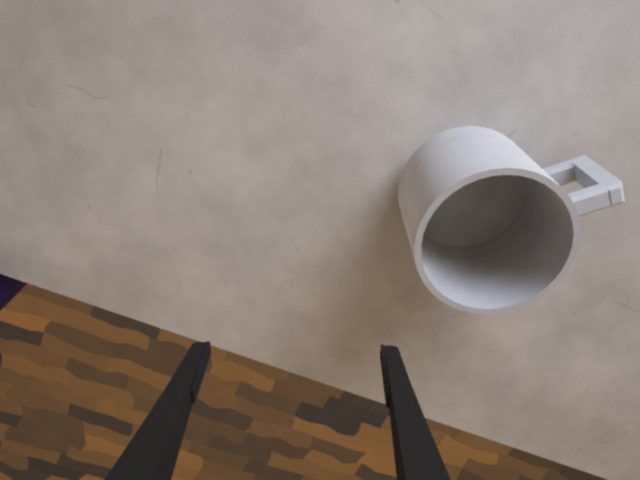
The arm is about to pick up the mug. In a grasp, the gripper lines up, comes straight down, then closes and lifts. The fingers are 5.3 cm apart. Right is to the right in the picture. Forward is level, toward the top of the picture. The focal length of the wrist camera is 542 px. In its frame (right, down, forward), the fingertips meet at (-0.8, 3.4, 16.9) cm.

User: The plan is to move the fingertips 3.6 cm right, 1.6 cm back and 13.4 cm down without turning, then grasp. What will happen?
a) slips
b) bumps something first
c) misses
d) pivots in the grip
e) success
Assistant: e

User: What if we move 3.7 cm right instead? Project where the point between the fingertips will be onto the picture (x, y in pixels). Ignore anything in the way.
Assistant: (414, 350)

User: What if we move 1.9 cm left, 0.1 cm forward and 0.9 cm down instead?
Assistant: (238, 329)

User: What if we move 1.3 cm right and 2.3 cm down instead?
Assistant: (335, 307)

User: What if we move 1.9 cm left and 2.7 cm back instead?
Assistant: (240, 414)

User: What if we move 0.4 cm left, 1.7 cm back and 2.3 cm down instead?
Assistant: (290, 348)

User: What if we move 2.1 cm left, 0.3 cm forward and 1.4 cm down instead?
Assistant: (234, 313)

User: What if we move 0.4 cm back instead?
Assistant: (295, 358)
